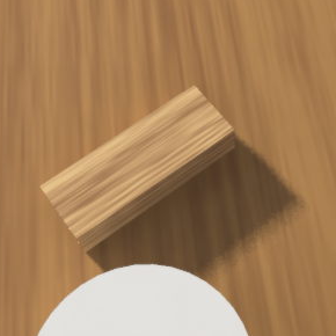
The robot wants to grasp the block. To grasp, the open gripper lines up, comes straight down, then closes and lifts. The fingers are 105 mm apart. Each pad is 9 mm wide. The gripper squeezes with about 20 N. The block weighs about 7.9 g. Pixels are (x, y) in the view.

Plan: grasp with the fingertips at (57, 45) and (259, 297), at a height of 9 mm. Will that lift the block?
Yes.
